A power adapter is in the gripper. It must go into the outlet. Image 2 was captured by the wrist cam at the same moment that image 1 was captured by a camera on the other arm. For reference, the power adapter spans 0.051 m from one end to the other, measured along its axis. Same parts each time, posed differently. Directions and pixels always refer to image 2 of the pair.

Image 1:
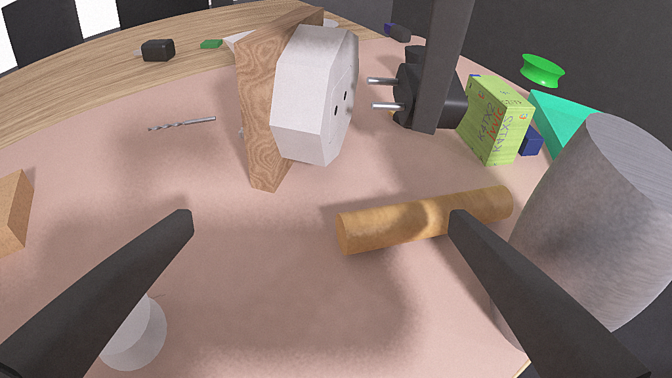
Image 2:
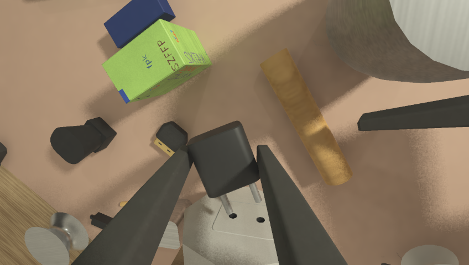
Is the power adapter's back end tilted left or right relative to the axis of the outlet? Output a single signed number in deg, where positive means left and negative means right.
+21

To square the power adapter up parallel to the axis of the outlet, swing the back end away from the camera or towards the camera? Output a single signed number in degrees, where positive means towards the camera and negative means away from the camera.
+5

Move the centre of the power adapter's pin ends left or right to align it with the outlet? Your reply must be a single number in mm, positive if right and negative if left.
+1.3

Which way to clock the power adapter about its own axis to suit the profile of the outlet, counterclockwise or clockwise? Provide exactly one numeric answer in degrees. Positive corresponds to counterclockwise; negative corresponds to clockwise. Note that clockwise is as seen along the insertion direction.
-19

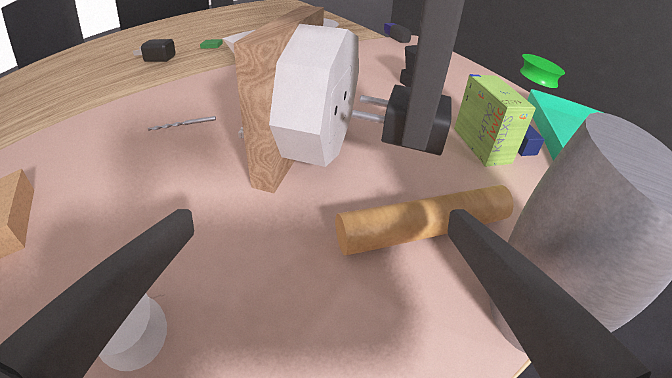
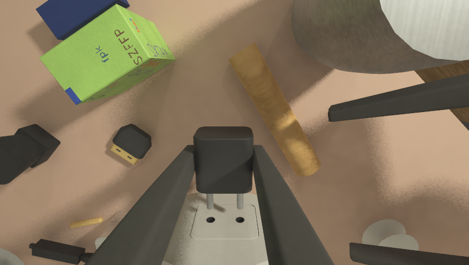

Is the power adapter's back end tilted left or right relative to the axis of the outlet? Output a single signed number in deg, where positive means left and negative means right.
0

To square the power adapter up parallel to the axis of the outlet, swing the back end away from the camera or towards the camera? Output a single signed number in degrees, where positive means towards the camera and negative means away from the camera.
0

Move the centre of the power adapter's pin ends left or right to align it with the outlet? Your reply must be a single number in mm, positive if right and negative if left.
0.0

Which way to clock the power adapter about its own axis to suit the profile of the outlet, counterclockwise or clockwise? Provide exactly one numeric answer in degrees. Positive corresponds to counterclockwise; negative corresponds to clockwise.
0

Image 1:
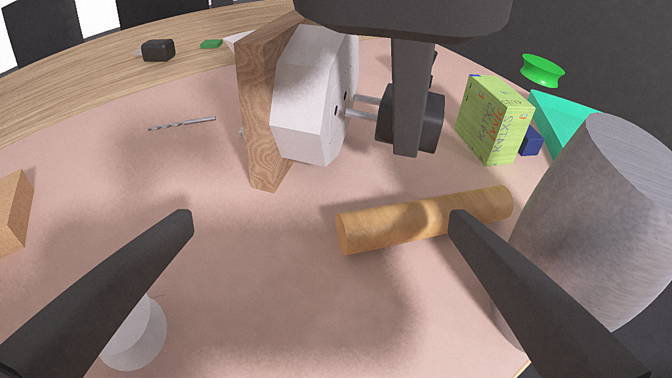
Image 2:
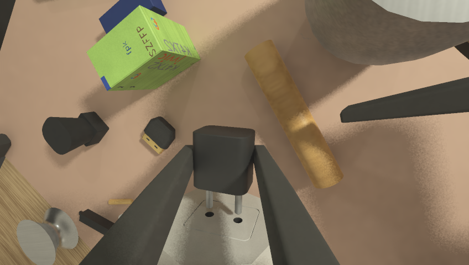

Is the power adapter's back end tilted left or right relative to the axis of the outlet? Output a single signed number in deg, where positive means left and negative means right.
0

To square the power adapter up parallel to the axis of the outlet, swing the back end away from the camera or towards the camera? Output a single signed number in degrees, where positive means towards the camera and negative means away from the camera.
0

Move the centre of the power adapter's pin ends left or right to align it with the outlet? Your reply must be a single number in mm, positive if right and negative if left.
0.0

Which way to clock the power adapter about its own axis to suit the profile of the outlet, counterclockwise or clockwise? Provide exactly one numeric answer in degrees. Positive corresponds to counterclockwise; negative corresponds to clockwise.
0

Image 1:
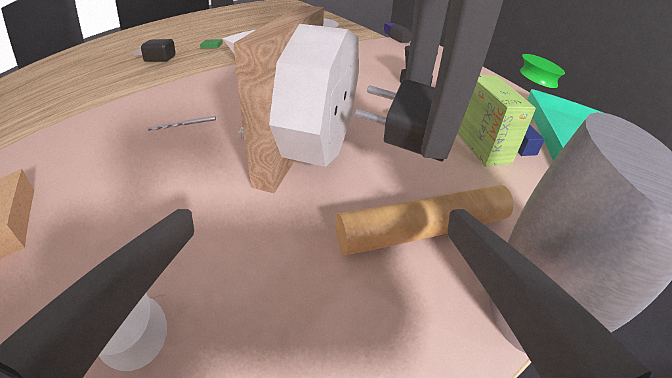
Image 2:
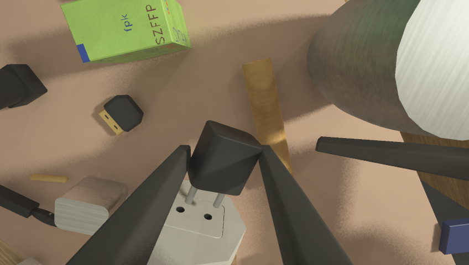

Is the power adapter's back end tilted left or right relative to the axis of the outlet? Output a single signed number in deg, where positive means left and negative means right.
-7

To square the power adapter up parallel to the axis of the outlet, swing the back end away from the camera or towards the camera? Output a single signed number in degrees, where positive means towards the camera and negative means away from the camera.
+2

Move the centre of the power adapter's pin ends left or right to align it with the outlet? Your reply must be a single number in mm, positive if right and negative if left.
-3.2

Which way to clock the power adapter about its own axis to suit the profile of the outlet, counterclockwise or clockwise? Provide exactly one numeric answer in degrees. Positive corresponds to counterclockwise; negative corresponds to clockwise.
-20
